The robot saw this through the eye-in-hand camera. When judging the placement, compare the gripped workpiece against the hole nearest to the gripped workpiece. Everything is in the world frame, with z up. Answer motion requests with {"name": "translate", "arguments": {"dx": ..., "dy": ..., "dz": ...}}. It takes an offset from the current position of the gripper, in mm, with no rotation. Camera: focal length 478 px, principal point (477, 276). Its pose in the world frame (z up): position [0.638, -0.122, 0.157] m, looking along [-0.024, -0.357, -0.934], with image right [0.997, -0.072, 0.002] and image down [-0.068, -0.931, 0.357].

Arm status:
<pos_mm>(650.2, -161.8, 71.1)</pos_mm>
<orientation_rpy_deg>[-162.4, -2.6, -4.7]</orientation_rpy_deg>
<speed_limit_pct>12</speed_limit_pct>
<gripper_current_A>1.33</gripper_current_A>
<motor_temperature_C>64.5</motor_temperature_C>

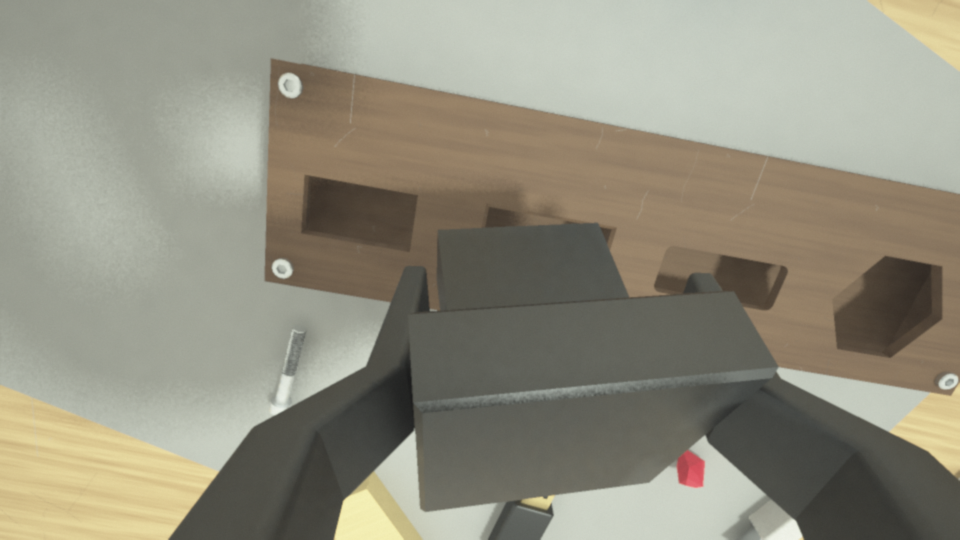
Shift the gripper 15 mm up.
{"name": "translate", "arguments": {"dx": 0.0, "dy": 0.0, "dz": 15.0}}

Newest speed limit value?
12%
